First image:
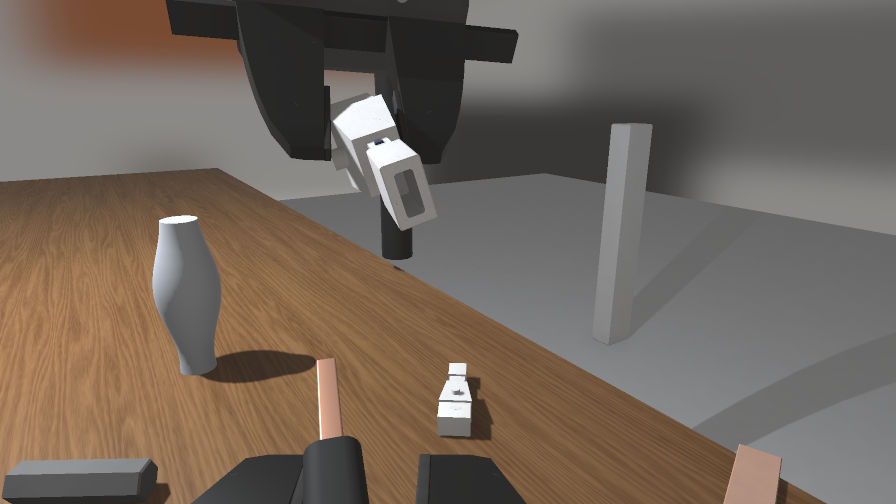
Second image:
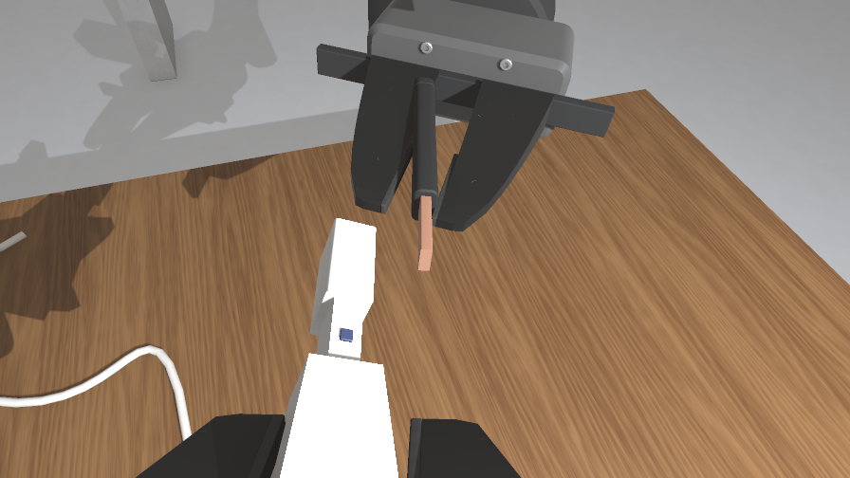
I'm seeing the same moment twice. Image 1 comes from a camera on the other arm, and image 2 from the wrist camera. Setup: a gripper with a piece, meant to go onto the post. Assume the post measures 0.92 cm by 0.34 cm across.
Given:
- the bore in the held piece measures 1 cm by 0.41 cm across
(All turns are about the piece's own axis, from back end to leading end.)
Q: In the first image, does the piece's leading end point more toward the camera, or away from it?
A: toward

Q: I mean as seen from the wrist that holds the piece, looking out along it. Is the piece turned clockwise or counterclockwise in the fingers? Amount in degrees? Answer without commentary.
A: clockwise, 21 deg
